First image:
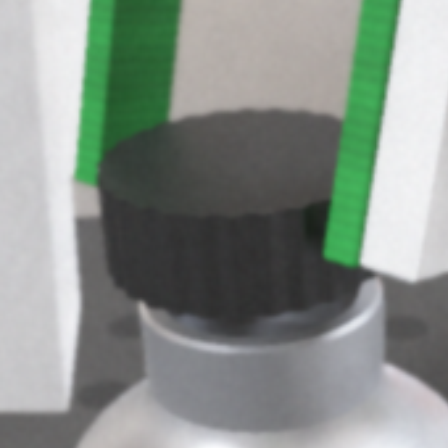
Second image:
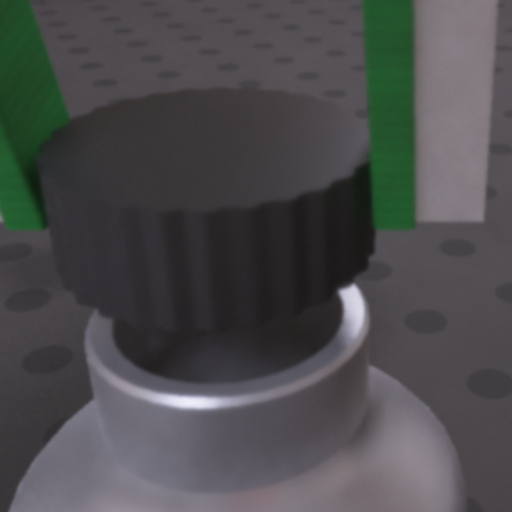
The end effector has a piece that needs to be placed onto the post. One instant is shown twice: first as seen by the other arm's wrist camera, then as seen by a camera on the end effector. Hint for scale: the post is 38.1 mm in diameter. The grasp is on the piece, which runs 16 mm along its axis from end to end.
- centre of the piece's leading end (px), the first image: (246, 254)
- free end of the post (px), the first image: (260, 290)
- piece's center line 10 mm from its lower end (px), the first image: (242, 193)
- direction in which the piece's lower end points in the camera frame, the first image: [0.07, 0.86, 0.51]
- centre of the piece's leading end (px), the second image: (222, 243)
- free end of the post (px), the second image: (231, 312)
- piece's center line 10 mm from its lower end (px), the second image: (216, 177)
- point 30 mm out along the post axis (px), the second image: (214, 106)
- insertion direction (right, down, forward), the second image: [-0.04, 0.89, 0.45]
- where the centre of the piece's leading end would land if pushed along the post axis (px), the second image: (226, 294)
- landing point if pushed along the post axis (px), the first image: (250, 303)
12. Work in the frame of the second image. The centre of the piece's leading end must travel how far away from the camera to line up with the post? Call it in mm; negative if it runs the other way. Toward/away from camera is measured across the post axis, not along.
-5
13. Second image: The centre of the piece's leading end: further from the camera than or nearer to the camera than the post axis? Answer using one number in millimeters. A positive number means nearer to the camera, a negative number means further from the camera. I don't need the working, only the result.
-5
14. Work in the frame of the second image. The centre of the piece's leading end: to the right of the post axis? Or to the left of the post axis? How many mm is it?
0 mm
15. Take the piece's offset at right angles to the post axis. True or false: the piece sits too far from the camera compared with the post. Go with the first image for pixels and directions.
False
